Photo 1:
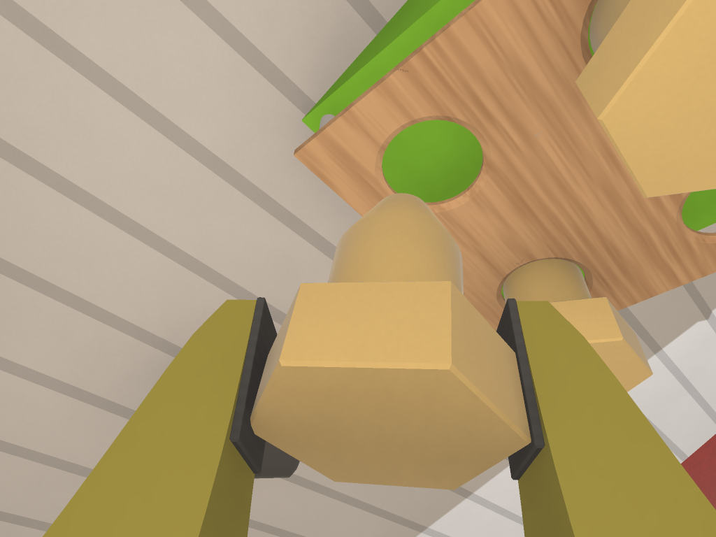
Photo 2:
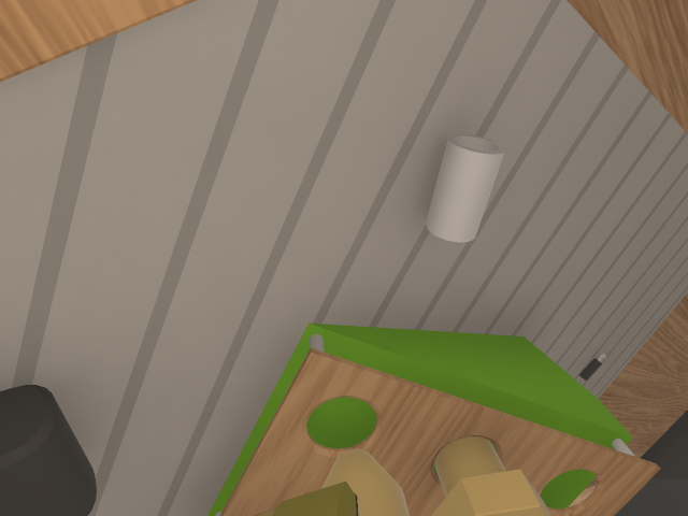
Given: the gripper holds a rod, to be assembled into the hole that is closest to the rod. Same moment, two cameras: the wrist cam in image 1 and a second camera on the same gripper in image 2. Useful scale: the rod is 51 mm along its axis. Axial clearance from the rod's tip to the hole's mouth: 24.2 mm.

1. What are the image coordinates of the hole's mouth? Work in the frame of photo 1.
(432, 168)
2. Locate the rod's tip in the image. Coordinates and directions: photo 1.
(402, 215)
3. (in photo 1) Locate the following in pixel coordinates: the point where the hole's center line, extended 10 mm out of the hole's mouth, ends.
(435, 192)
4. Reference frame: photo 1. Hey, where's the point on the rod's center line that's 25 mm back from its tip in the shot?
(393, 302)
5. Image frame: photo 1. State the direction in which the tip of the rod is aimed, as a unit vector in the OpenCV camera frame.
[0.13, -0.71, 0.70]
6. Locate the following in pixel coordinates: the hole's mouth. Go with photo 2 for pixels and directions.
(342, 427)
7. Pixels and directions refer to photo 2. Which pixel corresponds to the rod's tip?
(354, 464)
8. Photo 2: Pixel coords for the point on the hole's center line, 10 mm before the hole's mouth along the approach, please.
(345, 449)
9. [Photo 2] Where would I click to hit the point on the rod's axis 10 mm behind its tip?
(358, 491)
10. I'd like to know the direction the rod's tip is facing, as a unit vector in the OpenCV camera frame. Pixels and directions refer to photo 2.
[-0.09, -0.33, 0.94]
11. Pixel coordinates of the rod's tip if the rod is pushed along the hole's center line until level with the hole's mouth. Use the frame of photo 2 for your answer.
(345, 407)
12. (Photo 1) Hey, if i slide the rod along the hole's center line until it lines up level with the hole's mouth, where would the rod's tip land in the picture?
(400, 153)
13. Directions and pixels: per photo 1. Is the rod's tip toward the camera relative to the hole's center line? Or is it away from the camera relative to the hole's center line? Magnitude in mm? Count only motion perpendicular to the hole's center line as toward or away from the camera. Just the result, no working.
5.6 mm toward
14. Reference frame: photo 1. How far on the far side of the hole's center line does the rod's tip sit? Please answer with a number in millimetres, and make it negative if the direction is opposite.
-5.6
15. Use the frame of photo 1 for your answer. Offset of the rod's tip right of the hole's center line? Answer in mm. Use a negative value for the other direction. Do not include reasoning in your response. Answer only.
-7.8
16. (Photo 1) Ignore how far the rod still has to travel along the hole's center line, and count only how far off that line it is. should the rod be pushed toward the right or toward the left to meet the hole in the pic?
toward the right
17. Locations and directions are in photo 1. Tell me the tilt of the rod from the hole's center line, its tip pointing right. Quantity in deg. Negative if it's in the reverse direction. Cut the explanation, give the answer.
+5
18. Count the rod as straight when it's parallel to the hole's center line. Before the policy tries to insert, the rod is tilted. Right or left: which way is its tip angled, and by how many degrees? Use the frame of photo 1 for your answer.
Right, 5 degrees
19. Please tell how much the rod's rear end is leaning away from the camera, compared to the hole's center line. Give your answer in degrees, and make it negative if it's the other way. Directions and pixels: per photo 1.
-1
